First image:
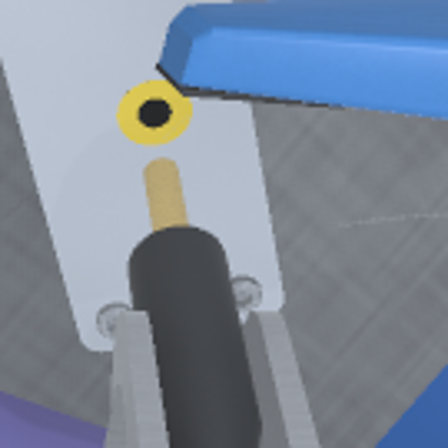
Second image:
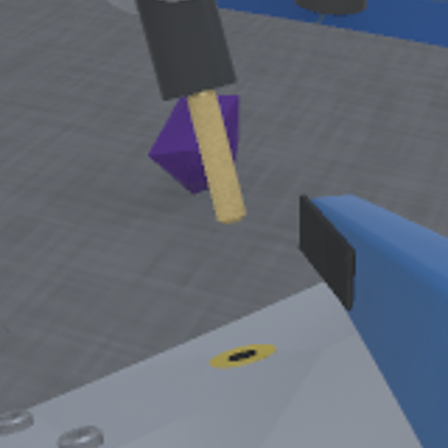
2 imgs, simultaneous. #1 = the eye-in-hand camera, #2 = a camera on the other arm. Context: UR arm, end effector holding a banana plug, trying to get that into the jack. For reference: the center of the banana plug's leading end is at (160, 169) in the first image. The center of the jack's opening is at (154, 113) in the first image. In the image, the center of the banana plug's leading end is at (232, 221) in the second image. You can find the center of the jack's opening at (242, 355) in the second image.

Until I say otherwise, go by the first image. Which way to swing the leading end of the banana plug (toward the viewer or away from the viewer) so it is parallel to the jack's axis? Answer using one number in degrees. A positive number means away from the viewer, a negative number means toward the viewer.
0
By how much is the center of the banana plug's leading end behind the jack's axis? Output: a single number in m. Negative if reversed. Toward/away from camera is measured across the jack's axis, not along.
-0.0039
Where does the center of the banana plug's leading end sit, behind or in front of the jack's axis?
in front
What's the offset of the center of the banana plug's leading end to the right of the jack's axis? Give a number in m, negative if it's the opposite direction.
-0.0005
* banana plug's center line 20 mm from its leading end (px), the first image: (179, 277)
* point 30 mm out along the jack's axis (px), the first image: (180, 260)
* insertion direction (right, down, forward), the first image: [0.00, -0.67, 0.75]
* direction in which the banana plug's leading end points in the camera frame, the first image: [0.00, -0.67, 0.75]
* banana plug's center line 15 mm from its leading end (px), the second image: (205, 113)
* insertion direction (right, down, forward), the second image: [0.27, 0.96, 0.11]
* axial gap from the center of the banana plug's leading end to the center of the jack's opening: 0.0178 m
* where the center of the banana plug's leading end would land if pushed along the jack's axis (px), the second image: (262, 346)
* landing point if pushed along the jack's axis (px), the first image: (146, 87)
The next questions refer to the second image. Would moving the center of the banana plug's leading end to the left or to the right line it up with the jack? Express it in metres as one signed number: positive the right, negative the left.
-0.0029
